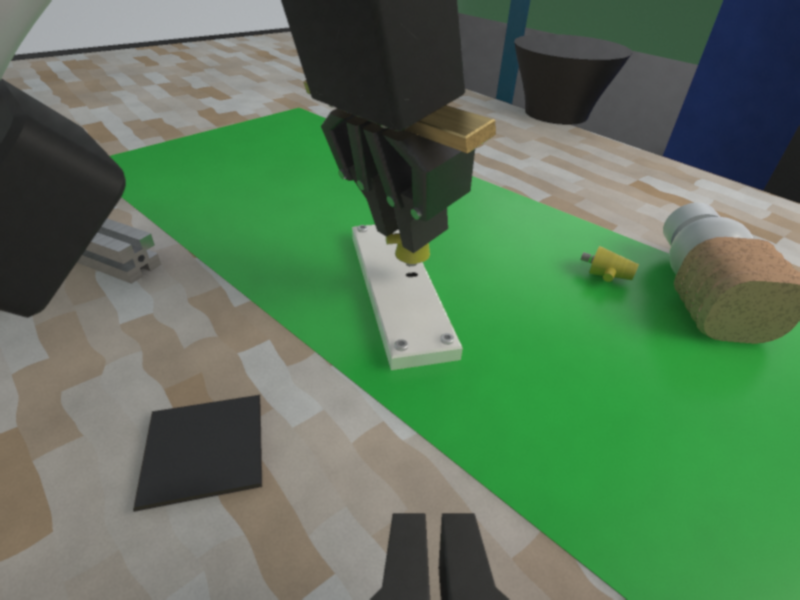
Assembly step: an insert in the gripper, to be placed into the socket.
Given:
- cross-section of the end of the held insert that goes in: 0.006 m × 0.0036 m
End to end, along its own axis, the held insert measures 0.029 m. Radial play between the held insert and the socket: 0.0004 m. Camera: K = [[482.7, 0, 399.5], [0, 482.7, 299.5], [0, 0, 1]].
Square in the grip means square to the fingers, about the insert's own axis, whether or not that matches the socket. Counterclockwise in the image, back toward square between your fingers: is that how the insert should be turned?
Yes

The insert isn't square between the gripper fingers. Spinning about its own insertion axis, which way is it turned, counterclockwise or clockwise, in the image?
clockwise

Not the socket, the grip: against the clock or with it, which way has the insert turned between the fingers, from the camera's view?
with

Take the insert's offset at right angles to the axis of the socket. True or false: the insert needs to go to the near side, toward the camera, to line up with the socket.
False

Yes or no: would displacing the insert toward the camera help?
No

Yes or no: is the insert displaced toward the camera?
Yes
